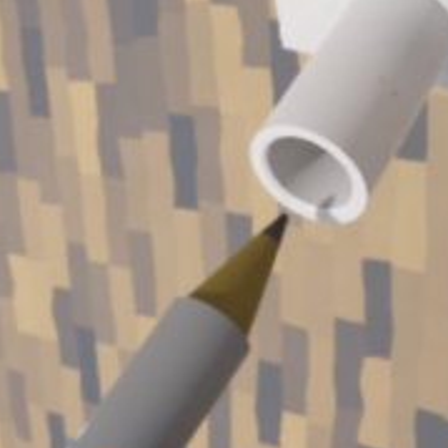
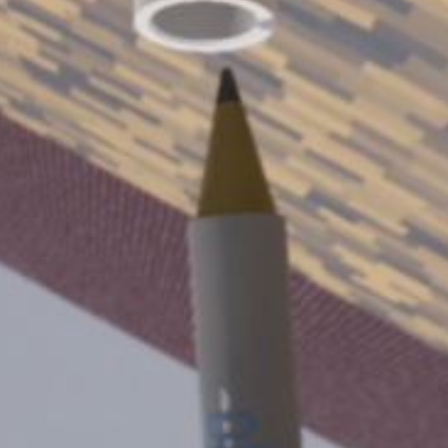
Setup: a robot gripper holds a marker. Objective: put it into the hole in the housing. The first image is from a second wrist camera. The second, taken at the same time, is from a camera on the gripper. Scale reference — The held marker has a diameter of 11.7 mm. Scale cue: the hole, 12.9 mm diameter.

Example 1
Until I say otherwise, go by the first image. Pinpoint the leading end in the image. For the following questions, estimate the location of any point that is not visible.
(285, 215)

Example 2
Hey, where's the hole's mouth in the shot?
(307, 176)

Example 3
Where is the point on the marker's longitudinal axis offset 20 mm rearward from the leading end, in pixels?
(206, 334)

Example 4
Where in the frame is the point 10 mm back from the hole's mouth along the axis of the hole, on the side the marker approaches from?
(273, 229)

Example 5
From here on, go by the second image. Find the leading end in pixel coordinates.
(226, 68)

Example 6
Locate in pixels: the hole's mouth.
(204, 24)

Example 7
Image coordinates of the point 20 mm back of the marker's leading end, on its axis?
(237, 230)

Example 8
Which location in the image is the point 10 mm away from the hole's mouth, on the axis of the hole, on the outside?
(203, 101)

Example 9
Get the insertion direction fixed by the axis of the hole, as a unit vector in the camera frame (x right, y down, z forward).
[0.00, -0.99, 0.15]

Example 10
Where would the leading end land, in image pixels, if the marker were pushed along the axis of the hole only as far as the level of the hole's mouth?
(227, 31)

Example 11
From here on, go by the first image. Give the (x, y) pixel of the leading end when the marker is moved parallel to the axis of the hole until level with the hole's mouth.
(302, 190)

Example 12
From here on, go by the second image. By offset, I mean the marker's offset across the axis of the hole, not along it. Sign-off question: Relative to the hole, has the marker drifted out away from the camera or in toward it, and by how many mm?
Out away from the camera, 2.0 mm

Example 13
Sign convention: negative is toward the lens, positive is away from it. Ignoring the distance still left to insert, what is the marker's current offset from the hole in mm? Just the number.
2.0

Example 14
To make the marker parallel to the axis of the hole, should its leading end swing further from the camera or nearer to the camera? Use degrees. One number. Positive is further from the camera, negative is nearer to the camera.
4

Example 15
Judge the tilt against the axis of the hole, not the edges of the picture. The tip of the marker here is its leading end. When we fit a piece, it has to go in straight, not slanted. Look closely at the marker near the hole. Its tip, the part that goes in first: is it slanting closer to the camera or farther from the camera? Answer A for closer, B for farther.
A

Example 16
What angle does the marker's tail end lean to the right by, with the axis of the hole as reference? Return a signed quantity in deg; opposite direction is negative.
4

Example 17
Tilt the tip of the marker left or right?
Right
